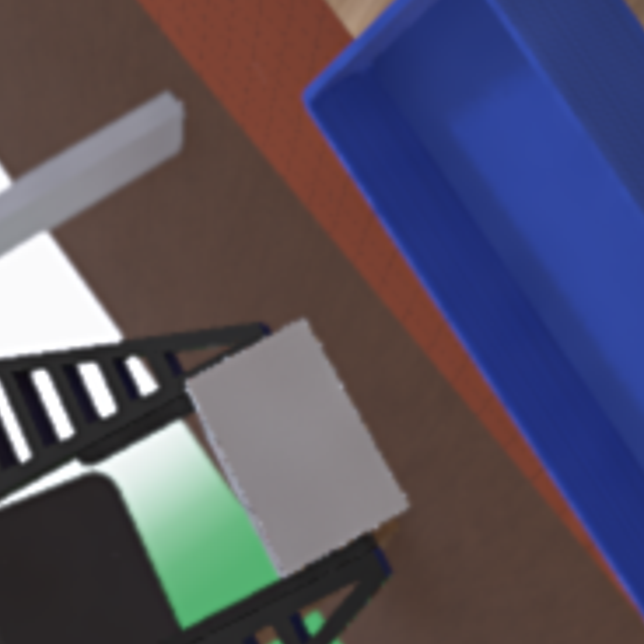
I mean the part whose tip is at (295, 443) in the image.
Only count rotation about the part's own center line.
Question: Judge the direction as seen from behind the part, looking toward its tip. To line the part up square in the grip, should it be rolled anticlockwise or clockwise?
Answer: Anticlockwise
